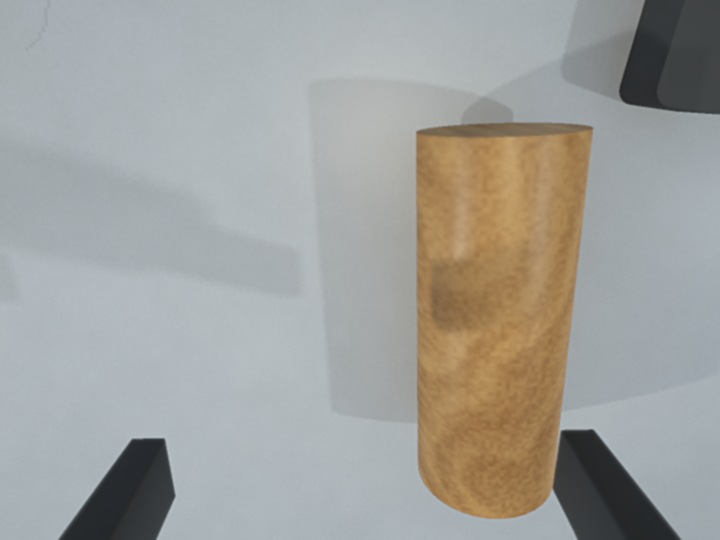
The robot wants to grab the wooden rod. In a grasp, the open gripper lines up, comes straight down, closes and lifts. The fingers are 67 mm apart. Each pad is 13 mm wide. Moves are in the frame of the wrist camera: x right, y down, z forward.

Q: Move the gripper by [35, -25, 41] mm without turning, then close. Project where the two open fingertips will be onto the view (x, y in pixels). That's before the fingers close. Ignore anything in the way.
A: [367, 308] and [627, 303]

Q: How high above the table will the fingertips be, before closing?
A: 10 mm

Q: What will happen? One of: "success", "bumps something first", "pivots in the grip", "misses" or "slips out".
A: success
